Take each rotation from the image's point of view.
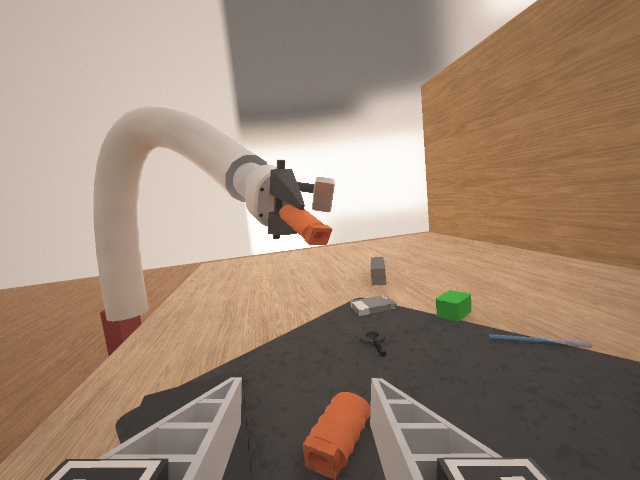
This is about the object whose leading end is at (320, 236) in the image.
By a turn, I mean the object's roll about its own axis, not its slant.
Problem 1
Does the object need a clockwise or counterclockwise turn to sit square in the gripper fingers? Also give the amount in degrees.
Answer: Counterclockwise, 12°

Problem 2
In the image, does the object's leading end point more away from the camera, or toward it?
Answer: Toward
